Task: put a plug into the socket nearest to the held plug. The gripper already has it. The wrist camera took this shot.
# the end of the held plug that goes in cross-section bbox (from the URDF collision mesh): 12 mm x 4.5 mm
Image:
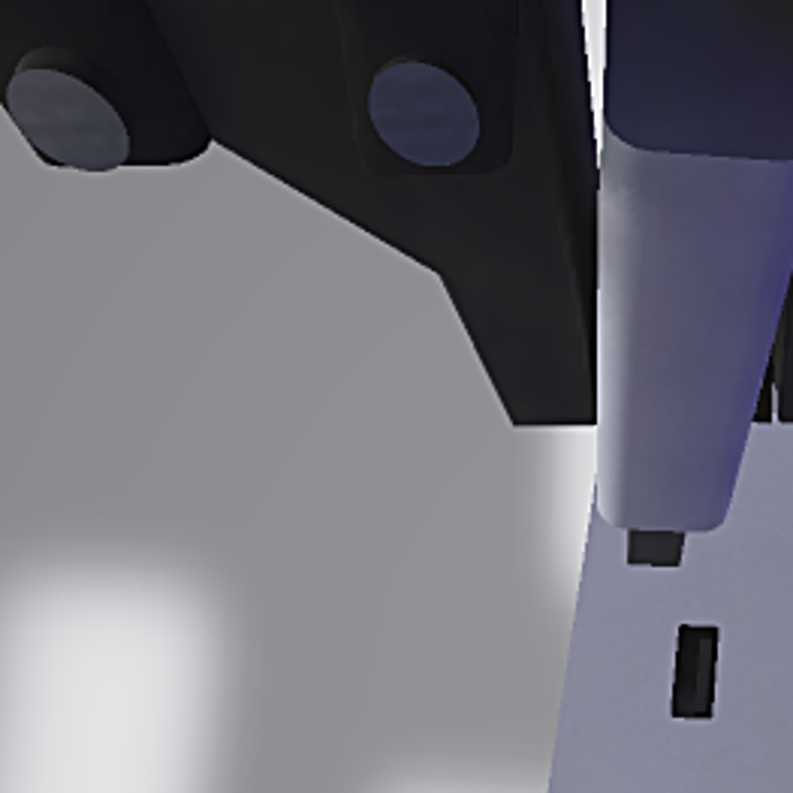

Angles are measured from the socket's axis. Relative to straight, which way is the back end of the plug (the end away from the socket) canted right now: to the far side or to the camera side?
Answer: Camera side
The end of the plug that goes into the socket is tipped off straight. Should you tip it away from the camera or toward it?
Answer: toward
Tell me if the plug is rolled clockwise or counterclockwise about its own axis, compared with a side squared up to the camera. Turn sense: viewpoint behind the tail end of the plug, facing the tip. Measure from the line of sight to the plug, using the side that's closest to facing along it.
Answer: counterclockwise
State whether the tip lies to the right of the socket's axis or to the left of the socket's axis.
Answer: left
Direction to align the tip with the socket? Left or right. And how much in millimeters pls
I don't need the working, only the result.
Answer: right, 3.2 mm
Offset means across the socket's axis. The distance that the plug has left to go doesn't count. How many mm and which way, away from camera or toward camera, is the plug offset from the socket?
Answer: 1.6 mm toward the camera.
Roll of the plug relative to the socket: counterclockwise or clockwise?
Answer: counterclockwise
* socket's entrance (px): [695, 670]
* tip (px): [654, 503]
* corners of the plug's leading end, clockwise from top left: [629, 441], [680, 443], [680, 568], [626, 566]
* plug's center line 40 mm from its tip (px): [701, 98]
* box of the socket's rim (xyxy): [669, 624, 719, 720]
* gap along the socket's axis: 33.0 mm
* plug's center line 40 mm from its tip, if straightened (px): [617, 3]
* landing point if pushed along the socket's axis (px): [667, 684]
